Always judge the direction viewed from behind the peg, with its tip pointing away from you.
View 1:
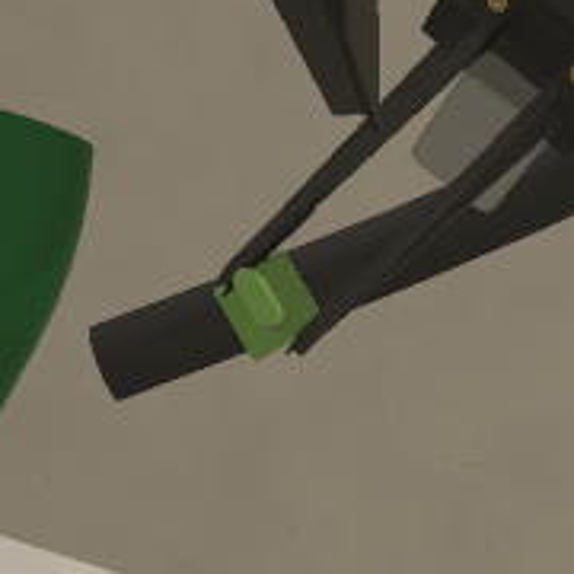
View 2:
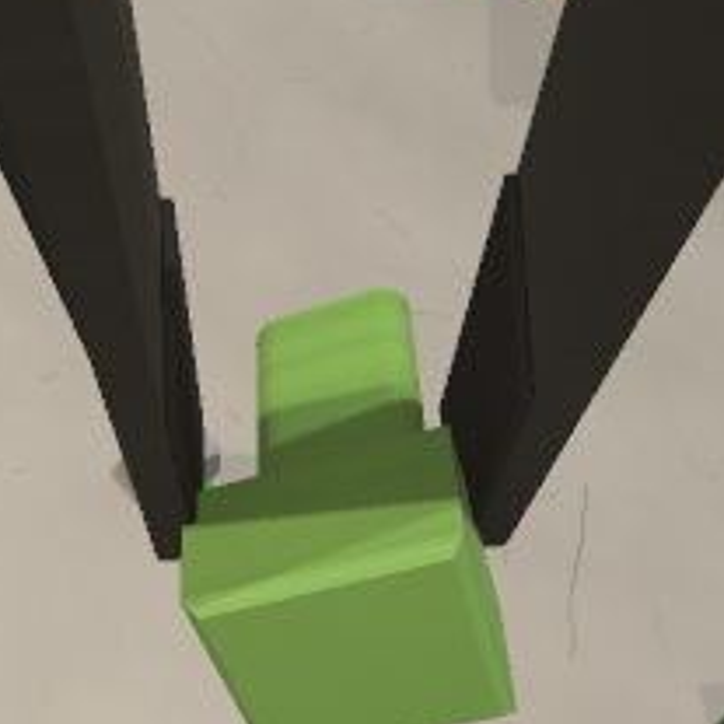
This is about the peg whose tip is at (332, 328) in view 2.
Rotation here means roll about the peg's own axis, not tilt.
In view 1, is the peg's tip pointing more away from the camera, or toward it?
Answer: toward

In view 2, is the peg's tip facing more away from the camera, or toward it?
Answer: away

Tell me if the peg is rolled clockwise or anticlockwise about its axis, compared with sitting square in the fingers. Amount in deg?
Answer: anticlockwise, 16.6°
